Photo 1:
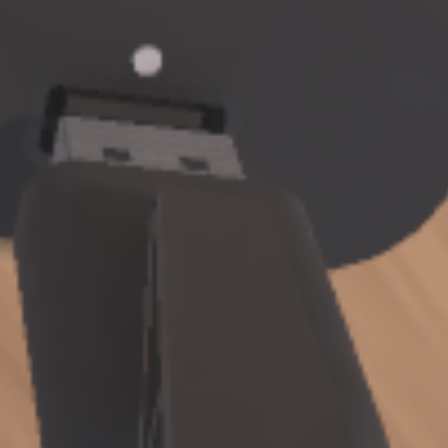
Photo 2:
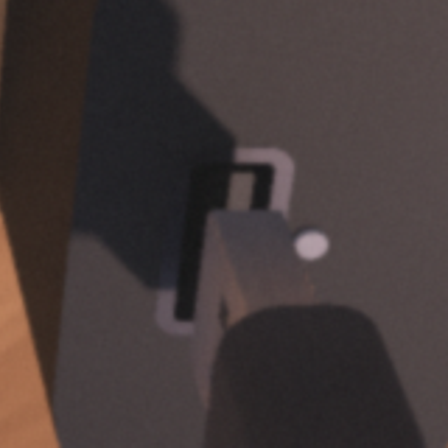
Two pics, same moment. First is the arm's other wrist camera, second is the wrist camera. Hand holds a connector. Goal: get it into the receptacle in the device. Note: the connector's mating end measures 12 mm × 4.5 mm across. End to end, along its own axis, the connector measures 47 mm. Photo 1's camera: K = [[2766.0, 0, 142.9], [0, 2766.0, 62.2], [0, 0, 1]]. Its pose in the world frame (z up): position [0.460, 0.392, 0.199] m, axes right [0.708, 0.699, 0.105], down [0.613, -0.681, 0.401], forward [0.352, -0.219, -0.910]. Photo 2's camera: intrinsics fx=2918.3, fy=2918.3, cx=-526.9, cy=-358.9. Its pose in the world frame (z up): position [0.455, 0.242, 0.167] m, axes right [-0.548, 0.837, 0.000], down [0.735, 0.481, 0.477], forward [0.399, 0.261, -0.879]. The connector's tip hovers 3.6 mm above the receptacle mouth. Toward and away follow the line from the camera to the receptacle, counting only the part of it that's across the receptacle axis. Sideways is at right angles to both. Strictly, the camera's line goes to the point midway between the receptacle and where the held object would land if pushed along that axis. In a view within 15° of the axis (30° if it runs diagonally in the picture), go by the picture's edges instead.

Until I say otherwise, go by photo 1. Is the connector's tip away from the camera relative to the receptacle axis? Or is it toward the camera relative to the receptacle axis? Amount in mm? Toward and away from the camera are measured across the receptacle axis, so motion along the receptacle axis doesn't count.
0 mm
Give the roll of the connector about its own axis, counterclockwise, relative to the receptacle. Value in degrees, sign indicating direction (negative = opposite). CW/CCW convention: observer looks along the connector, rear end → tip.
0
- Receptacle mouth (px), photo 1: (133, 129)
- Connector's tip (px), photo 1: (140, 153)
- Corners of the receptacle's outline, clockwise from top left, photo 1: (49, 84), (228, 106), (214, 173), (37, 151)
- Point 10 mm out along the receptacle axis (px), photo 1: (148, 193)
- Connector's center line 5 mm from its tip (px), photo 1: (148, 185)
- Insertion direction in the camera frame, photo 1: [-0.11, -0.40, 0.91]
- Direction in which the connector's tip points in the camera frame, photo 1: [-0.11, -0.39, 0.91]
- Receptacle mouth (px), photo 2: (223, 243)
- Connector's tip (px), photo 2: (234, 284)
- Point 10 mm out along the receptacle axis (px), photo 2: (261, 353)
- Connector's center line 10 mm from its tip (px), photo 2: (275, 399)
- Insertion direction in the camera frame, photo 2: [0.00, -0.48, 0.88]
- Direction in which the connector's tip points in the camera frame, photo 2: [-0.01, -0.48, 0.88]
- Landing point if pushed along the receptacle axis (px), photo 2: (220, 245)
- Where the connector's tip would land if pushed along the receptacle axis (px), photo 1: (135, 131)
